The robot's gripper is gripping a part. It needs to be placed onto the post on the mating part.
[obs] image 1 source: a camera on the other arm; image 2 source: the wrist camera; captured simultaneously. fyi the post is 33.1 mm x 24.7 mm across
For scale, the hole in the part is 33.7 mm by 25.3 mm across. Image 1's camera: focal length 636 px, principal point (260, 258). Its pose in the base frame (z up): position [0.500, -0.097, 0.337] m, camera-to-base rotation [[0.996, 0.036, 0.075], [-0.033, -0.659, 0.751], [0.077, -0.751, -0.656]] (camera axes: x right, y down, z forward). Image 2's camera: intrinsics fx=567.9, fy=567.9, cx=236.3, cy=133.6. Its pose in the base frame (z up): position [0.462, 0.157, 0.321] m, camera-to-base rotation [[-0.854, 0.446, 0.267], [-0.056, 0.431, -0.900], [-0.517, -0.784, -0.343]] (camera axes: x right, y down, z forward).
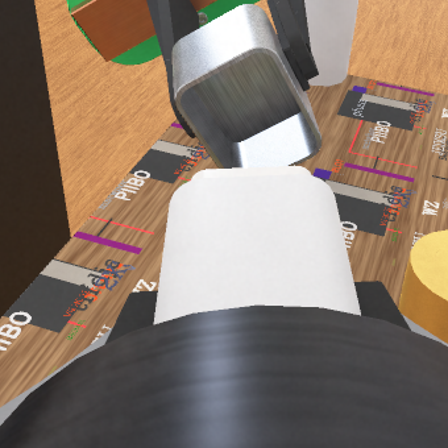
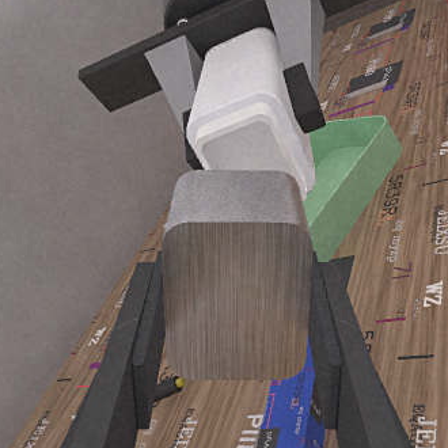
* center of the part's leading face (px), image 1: (251, 123)
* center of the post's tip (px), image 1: (253, 234)
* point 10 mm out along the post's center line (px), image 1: (252, 207)
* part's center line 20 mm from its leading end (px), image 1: (243, 84)
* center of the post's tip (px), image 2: (251, 171)
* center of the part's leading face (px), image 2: (236, 241)
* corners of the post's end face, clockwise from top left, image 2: (190, 141), (267, 110), (310, 199), (238, 225)
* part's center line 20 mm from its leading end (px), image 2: (236, 293)
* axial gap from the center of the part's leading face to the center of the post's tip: 39.6 mm
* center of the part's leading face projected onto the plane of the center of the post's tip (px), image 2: (242, 158)
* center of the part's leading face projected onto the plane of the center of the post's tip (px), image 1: (256, 213)
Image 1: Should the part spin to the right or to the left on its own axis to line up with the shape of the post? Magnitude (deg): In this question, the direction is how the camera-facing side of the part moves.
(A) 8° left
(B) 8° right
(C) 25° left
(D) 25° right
D
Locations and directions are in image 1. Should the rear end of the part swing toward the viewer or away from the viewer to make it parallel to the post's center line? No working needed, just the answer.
away
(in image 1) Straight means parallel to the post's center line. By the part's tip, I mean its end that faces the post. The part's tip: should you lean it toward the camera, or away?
toward
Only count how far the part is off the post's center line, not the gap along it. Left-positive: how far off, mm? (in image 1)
-0.7 mm
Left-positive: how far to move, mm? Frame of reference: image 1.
0.7 mm
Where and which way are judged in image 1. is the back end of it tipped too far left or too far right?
left
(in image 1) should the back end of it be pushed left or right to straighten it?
right
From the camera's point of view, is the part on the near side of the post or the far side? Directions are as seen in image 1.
The near side.
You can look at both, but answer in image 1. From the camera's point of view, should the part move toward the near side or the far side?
Toward the far side.
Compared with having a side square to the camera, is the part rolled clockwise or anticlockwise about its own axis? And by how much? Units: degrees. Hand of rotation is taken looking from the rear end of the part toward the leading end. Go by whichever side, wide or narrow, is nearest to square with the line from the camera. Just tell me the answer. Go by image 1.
clockwise, 17°
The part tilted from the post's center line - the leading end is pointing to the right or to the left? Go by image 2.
left
